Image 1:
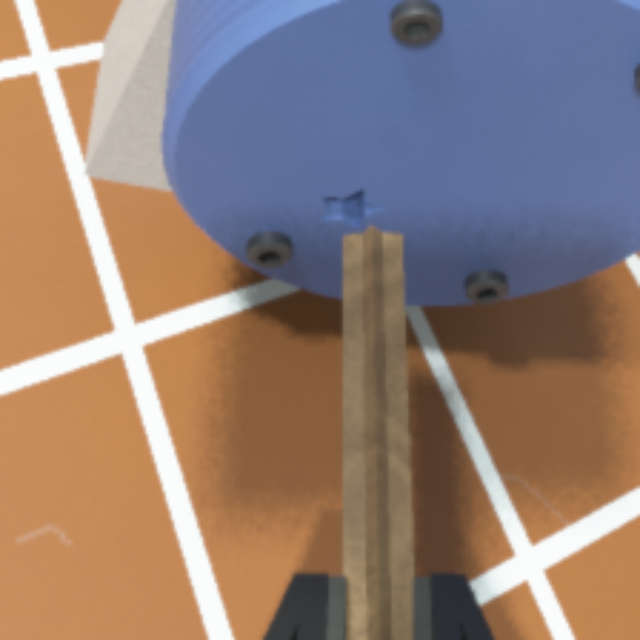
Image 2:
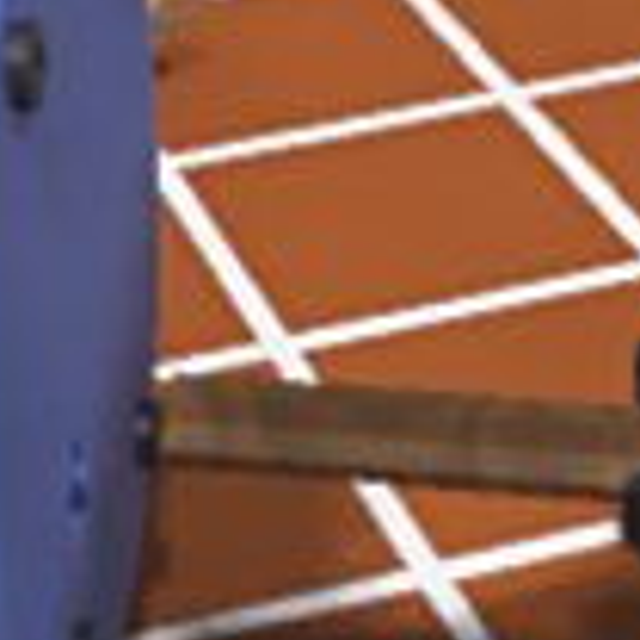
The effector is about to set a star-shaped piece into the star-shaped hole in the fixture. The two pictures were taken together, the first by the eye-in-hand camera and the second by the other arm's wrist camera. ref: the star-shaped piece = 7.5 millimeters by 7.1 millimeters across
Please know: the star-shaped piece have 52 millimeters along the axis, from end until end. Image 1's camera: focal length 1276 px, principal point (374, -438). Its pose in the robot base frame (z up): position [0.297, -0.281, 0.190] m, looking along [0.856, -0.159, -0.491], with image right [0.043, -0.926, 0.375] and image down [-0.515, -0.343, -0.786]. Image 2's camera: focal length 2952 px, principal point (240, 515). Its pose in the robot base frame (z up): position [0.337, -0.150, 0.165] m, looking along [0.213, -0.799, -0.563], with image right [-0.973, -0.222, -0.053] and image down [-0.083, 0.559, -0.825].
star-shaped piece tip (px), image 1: (372, 238)
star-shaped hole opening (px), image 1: (349, 209)
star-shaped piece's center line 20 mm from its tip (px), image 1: (375, 416)
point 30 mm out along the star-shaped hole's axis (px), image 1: (357, 462)
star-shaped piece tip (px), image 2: (167, 419)
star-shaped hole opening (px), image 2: (79, 489)
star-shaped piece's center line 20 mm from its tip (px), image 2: (425, 439)
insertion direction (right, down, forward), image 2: [-0.99, -0.03, 0.14]
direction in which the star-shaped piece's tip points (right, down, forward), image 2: [-0.99, -0.08, 0.11]
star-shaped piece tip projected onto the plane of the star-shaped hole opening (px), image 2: (73, 416)
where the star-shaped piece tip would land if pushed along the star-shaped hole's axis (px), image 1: (370, 183)

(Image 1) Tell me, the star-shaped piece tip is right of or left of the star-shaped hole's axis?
right

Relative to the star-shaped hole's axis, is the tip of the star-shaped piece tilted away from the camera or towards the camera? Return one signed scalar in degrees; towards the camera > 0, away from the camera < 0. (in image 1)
3

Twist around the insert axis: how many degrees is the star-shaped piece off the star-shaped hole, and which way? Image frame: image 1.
22°, counterclockwise

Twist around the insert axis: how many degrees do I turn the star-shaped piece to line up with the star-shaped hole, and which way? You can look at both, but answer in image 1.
22°, clockwise

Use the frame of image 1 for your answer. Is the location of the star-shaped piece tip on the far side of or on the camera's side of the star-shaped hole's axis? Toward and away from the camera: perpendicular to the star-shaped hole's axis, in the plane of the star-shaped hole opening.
camera's side

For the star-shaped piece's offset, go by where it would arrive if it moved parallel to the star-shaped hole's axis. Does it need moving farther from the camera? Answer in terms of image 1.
Yes.

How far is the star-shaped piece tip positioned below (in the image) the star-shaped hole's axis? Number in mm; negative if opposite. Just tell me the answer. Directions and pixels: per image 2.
-5.6

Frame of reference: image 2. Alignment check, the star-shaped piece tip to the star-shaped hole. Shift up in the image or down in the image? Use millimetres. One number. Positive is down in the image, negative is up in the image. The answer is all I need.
5.6
